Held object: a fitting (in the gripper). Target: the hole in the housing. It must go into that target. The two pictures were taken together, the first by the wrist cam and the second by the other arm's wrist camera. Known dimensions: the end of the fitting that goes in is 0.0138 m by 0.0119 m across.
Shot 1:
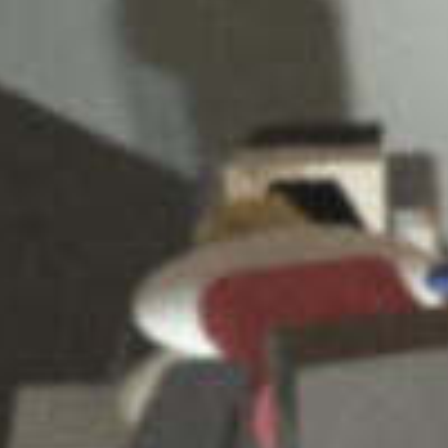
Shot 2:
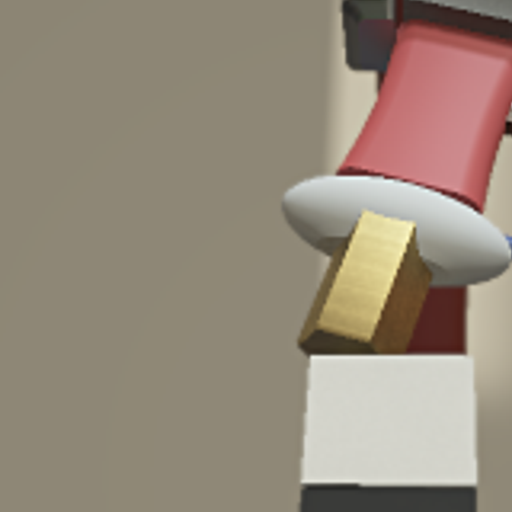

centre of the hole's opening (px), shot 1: (306, 233)
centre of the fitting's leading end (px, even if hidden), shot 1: (252, 244)
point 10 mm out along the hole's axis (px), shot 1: (302, 249)
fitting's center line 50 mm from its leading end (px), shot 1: (369, 382)
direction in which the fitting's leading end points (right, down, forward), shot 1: [-0.34, -0.28, 0.90]
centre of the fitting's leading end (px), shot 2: (345, 359)
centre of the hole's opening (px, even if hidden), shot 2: (393, 394)
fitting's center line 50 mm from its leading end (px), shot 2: (455, 78)
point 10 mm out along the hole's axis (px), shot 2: (395, 328)
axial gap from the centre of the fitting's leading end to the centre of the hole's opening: 5 mm
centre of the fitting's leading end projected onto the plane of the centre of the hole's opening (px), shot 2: (344, 393)
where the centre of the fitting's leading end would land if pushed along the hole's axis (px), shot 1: (256, 236)
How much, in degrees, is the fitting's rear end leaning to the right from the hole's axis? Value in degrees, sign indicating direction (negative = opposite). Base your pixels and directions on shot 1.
+16.7
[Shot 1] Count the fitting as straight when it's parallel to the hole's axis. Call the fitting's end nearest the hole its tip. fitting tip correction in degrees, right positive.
16.7
